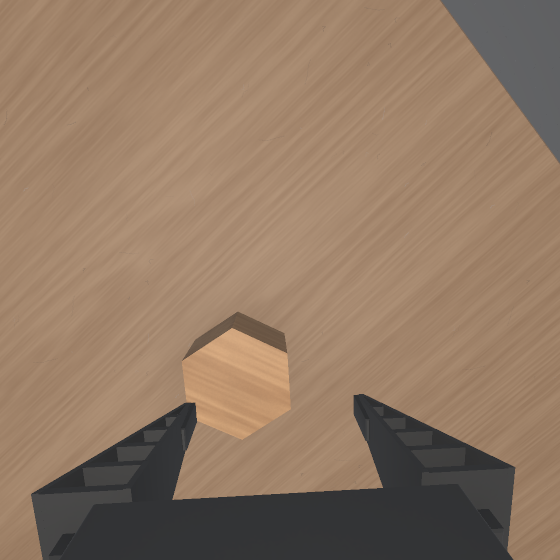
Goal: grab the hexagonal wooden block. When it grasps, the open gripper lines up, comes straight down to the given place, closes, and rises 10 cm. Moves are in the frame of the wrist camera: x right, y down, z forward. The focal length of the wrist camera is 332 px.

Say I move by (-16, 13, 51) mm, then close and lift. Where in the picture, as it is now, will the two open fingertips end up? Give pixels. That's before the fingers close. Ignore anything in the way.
(190, 397) and (303, 392)

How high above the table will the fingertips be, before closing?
7 mm

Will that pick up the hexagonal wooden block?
Yes
